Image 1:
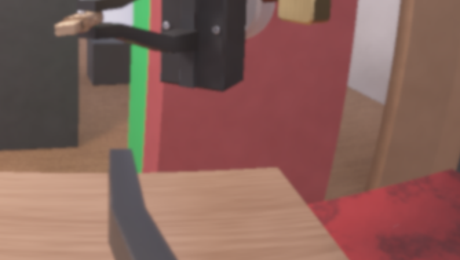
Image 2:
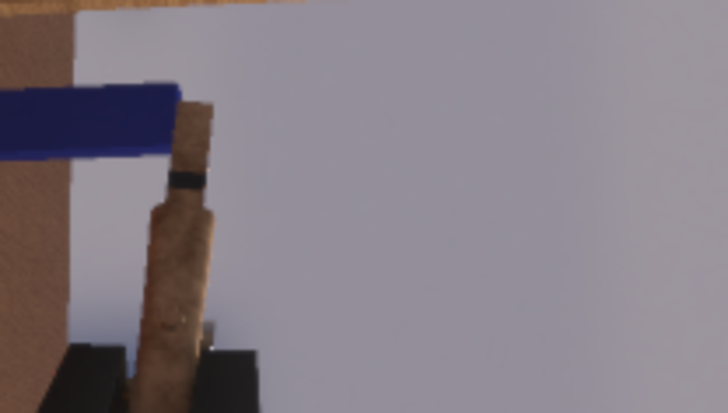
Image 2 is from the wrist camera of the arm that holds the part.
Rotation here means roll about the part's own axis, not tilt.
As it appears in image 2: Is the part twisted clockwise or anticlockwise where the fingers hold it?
clockwise
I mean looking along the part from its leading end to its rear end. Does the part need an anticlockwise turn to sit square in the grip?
no
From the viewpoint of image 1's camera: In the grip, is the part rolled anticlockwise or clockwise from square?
anticlockwise
